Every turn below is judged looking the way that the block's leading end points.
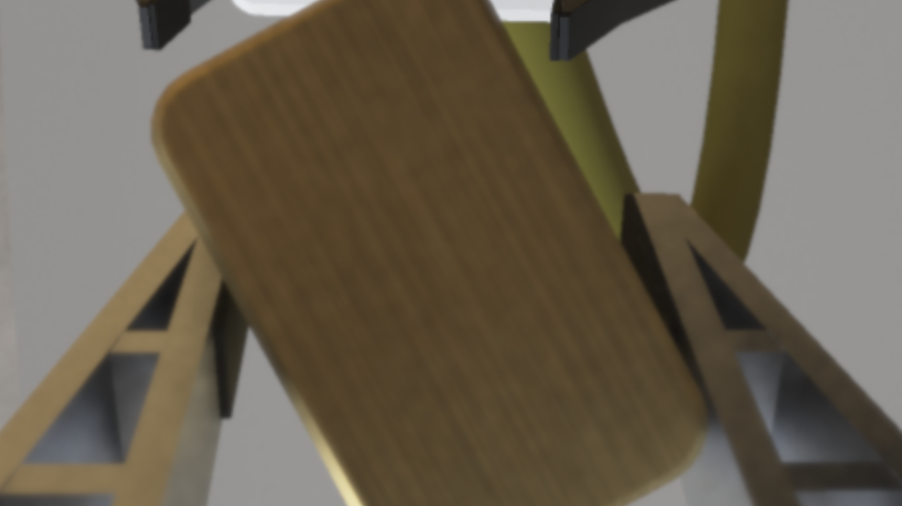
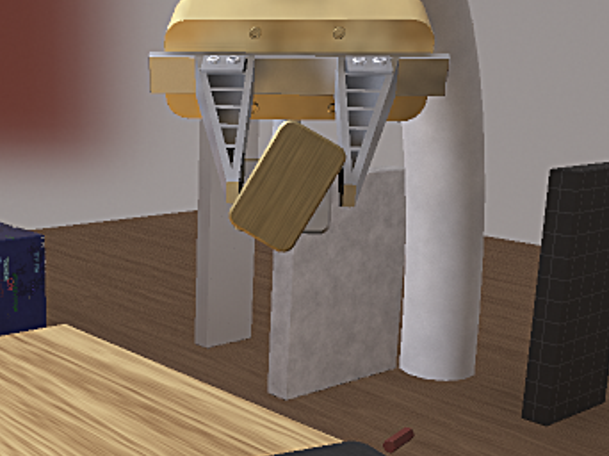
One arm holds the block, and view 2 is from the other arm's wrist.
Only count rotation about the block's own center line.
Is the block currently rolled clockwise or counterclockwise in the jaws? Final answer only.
counterclockwise
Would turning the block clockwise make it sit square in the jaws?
yes
